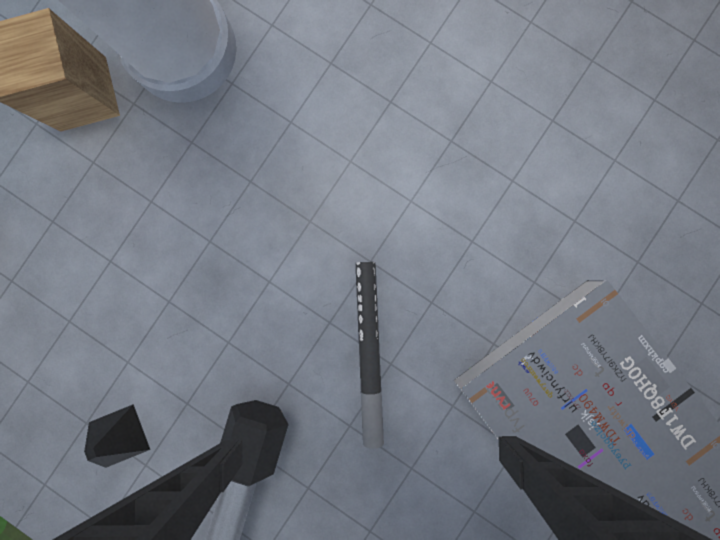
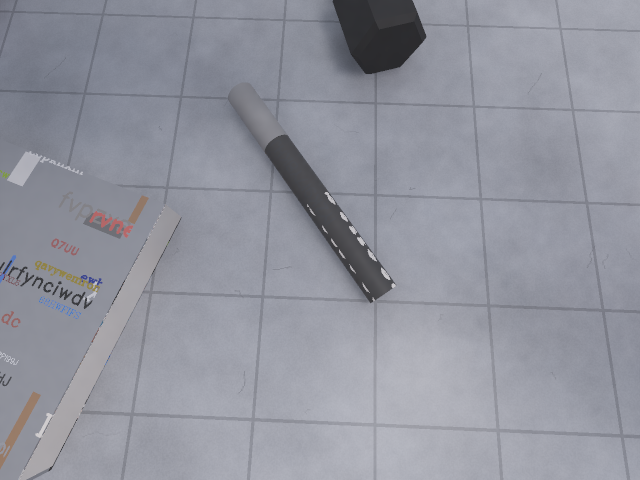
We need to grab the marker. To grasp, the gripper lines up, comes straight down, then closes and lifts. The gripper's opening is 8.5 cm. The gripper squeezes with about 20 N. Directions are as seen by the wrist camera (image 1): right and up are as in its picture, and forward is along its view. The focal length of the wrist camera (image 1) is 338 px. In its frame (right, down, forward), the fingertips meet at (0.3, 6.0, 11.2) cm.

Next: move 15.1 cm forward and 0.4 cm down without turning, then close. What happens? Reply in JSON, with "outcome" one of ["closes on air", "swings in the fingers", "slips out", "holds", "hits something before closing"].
{"outcome": "holds"}

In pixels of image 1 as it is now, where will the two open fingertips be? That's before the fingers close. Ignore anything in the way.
(310, 352) and (419, 350)

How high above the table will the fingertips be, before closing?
0.8 cm
